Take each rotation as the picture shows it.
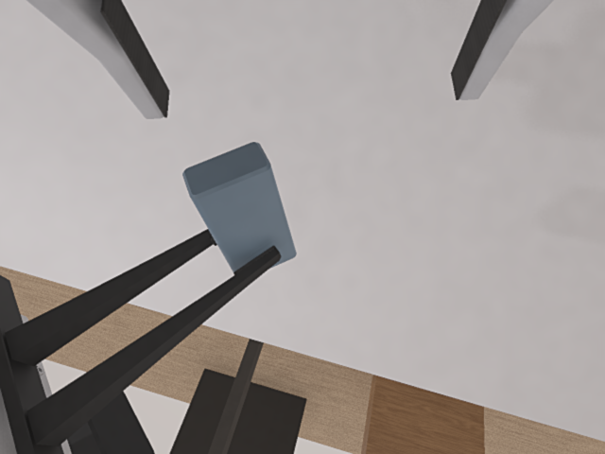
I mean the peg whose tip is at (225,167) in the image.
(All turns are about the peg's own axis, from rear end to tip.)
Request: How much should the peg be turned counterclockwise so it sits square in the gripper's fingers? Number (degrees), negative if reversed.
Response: 11
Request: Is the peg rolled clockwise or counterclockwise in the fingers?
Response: Clockwise
